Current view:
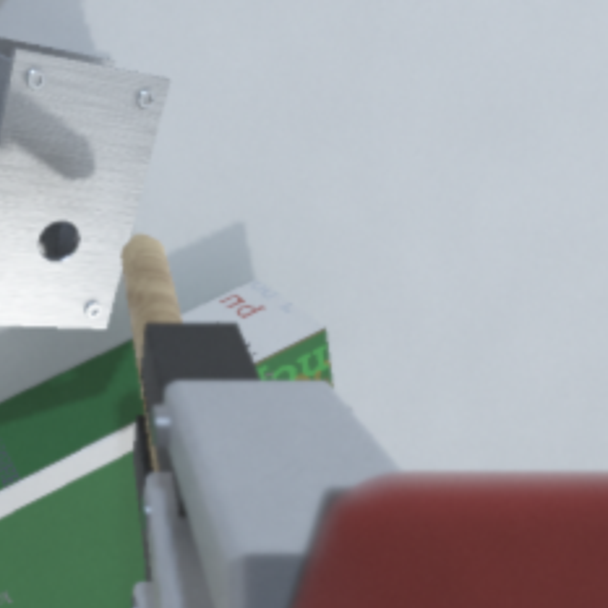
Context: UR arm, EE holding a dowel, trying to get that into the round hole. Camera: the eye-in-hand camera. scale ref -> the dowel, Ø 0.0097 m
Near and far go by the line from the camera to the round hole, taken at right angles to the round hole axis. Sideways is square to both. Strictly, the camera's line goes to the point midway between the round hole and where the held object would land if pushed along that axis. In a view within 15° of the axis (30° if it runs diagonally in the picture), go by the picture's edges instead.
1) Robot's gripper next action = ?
Swing the dowel's back end 20.7° up in the image and 7.1° away from the camera, pivoting on its tip. Move the dowel 13 mm down in the image and 5 mm toward the camera. Then guide it straight in.
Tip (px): (139, 241)
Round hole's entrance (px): (59, 241)
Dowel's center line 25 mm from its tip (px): (153, 308)
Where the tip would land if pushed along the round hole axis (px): (105, 214)
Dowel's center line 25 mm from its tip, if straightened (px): (197, 286)
